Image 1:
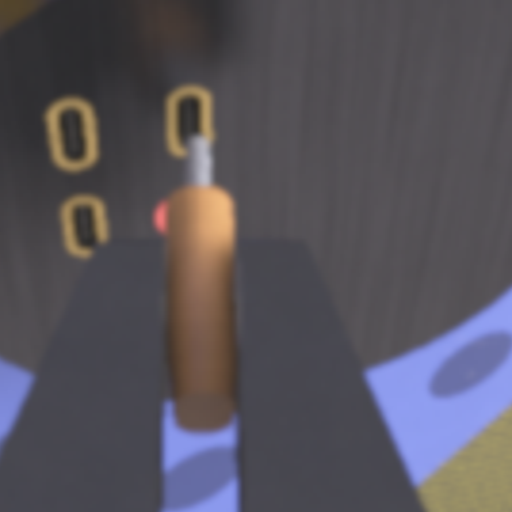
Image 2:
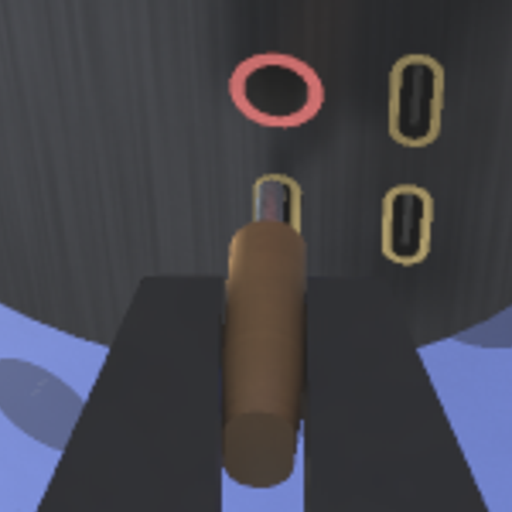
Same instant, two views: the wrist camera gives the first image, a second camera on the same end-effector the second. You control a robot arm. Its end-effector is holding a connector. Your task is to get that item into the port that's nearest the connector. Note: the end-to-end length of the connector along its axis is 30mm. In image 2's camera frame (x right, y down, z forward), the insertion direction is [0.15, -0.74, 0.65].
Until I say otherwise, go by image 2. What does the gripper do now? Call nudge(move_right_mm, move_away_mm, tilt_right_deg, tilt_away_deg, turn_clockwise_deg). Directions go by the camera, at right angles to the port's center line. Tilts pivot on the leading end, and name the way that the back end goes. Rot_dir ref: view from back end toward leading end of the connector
nudge(0.7, 2.6, -5, 6, -1)
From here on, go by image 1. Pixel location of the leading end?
(196, 159)
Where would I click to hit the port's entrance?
(189, 122)
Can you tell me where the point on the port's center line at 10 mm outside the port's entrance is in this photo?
(202, 193)
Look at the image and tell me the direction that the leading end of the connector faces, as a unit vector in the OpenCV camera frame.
[-0.02, -0.85, 0.52]
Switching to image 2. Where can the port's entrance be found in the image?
(277, 214)
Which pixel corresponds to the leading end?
(270, 213)
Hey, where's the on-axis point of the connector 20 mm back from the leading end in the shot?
(263, 362)
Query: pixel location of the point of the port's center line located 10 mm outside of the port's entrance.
(263, 289)
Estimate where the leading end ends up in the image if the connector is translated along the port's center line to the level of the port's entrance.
(274, 193)
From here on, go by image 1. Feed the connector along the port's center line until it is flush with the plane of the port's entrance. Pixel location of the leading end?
(192, 140)
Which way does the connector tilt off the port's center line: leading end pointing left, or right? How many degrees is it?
6.6 degrees right
